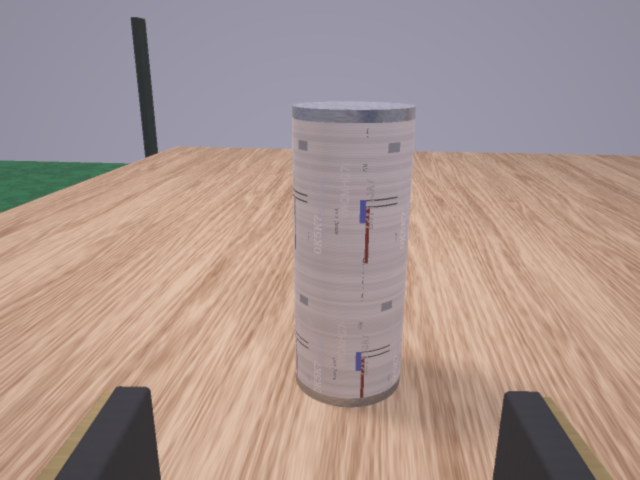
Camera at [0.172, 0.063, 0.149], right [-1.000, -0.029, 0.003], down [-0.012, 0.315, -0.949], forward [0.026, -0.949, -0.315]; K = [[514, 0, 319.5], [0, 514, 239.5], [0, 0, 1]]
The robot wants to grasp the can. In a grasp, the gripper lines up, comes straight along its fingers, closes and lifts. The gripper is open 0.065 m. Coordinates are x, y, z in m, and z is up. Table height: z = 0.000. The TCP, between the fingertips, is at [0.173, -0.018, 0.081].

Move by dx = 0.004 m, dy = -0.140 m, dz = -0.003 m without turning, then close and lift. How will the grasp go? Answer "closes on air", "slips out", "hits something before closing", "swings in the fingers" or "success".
hits something before closing

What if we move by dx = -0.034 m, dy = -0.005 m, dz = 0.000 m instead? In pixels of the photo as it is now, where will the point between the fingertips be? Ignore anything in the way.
[498, 430]

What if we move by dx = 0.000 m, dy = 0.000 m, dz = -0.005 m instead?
[325, 461]

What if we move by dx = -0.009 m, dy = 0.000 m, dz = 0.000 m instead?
[374, 442]

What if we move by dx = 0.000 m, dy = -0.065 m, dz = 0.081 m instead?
[332, 15]

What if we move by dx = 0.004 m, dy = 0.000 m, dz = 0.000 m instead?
[307, 442]

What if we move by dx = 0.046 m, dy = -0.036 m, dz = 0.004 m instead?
[151, 330]
